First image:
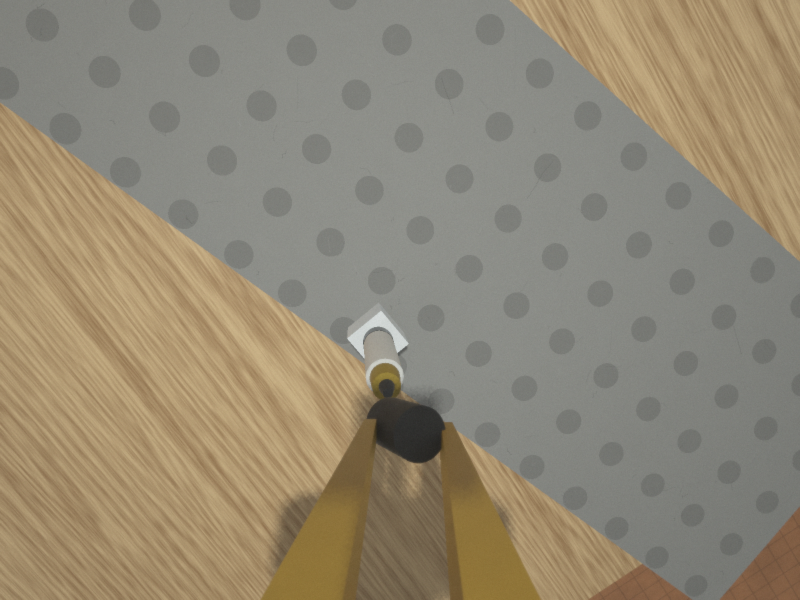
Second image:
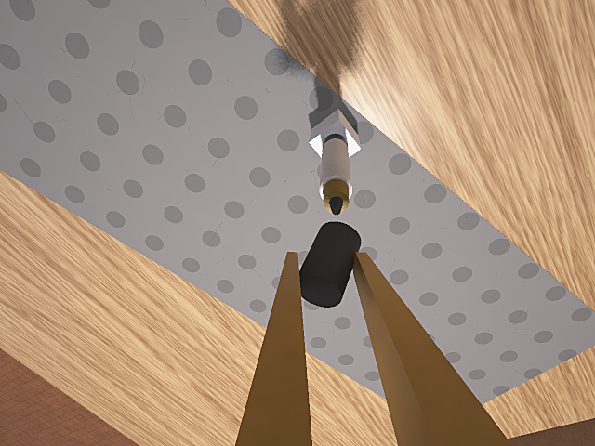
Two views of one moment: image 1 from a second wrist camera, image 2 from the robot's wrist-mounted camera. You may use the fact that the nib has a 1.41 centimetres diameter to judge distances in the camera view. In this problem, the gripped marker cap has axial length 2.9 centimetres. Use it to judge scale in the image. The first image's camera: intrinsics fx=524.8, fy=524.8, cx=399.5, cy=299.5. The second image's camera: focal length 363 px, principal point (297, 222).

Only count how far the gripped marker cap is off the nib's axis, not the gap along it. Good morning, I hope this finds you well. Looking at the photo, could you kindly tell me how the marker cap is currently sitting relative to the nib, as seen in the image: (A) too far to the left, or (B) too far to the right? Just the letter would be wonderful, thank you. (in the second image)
B
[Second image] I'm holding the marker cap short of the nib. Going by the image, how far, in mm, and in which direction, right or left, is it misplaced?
1.2 mm, right
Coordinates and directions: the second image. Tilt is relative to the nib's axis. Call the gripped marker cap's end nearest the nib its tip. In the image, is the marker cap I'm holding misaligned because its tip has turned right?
Yes
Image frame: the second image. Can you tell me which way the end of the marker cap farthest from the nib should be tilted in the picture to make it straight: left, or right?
Right
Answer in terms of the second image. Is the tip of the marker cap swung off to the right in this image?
Yes.
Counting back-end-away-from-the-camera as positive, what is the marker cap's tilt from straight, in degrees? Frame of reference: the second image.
12 degrees
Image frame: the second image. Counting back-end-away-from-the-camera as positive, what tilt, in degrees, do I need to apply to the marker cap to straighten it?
-12 degrees
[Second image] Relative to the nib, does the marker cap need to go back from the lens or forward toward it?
Back from the lens, 1.9 mm.
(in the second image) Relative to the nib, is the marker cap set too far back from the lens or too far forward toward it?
Too far forward toward the lens, 1.9 mm.
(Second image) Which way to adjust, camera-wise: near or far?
Far.
